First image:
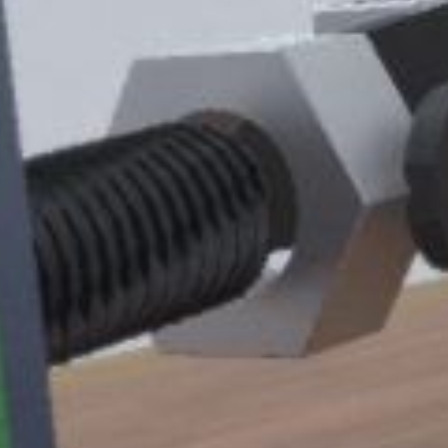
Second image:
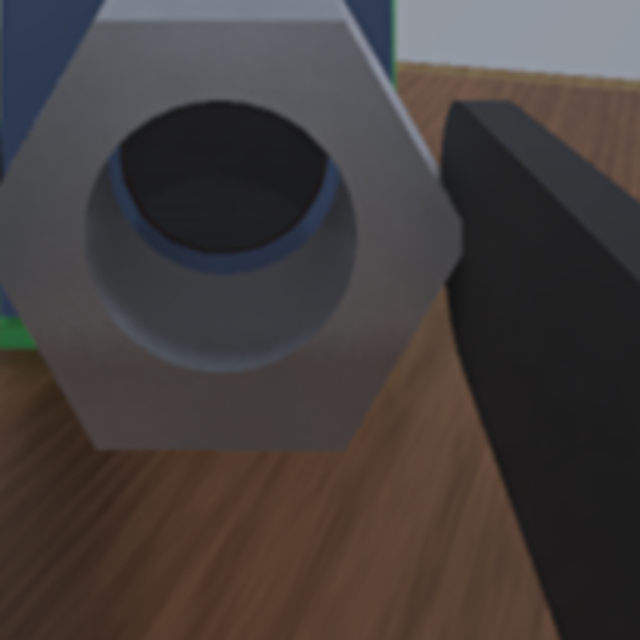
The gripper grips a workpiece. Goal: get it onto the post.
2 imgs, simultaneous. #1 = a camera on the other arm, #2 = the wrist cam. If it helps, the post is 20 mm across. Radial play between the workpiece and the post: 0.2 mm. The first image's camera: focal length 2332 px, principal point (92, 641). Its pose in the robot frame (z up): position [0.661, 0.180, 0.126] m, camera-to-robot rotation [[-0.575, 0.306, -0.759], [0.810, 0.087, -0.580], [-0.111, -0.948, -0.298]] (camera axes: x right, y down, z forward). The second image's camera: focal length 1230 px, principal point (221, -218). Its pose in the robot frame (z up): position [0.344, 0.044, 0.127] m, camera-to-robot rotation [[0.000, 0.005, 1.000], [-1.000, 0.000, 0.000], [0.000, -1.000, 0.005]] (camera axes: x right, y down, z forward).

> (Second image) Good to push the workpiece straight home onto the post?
Yes. It's lined up and straight, so push it straight on.
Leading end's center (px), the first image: (216, 207)
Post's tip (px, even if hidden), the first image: (199, 213)
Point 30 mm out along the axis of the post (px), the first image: (341, 169)
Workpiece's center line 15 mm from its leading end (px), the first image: (291, 188)
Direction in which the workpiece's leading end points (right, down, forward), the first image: [-0.59, 0.27, -0.76]
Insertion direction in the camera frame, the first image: [-0.58, 0.31, -0.76]
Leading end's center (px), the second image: (224, 159)
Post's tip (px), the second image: (224, 150)
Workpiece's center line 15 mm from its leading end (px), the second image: (220, 225)
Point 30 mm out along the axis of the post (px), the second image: (225, 283)
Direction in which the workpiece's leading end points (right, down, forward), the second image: [0.02, -0.03, 1.00]
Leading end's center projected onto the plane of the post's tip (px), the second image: (224, 148)
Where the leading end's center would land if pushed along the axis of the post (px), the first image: (199, 212)
